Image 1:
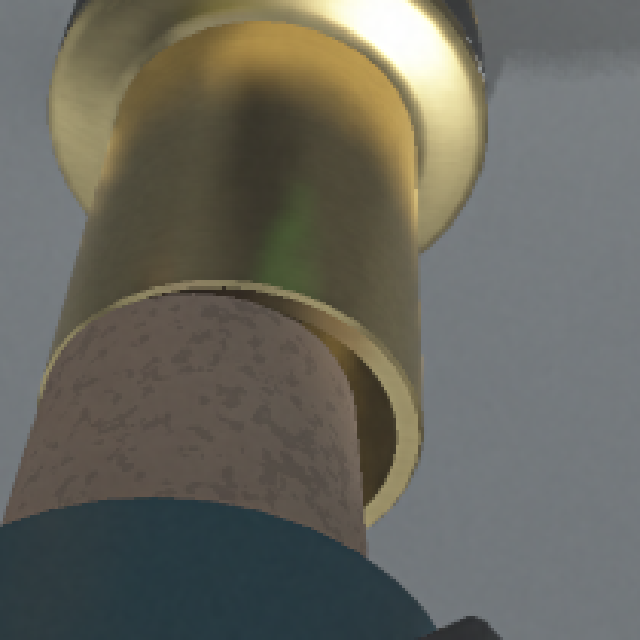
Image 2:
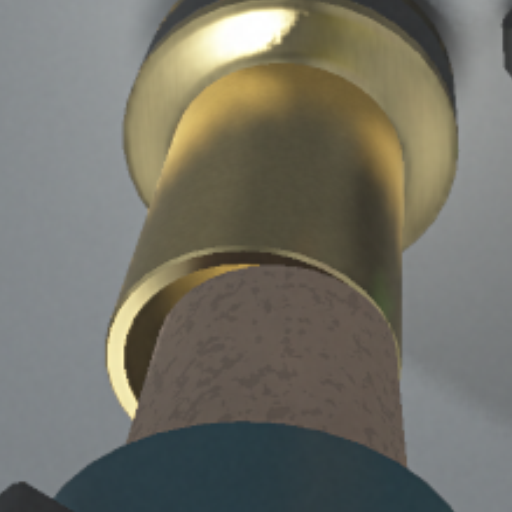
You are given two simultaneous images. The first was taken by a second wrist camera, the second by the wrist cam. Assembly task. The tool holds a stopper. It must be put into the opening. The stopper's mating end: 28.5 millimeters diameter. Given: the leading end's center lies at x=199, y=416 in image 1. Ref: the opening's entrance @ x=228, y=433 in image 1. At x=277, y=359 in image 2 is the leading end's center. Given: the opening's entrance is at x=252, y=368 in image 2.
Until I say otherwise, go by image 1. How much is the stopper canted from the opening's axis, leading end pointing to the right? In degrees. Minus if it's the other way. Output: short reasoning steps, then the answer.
Leading end at x=199, y=416
20 mm back along its center line: x=176, y=622
If it were straight, that would be at x=167, y=626
The difference has a component of 8.7 px to the right
At about 13.82 px/mm, that's 8.7 / 13.82 = 0.6 mm
Its tail end leans asin(0.6 / 20) = 2° that way, so its leading end points to the left
Final answer: -2
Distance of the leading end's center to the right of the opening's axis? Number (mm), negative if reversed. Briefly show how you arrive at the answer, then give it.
Leading end at x=199, y=416, opening at x=228, y=433
Gap along the axis ≈ 1.6 mm
Pushed straight in, it lands at x=201, y=402
Its miss has a component of 31.8 px to the left
Scale that way ≈ 11.63 px/mm
Offset = 31.8 / 11.63 = 2.7 mm
Final answer: -2.7
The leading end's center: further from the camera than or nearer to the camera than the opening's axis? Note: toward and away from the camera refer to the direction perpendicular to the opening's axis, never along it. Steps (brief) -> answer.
Image 1: leading end at x=199, y=416, opening at x=228, y=433
Image 2: leading end at x=277, y=359, opening at x=252, y=368
Let g be the gap along the axis, d the offset away from image 1's camera, and s the offset to the right in image 1
s ≈ -2.7 mm
In image 1 it looks -1.1 mm out along the axis: 0.73 g + 0.68 d + 0.01 s = -1.1
In image 2 it looks 2.5 mm across the axis (right is positive): -0.97 d + 0.23 s = 2.5
Solving: g = 1.5 mm, d = -3.2 mm
Final answer: nearer
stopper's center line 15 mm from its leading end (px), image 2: x=265, y=473
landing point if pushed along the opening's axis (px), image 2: x=278, y=349
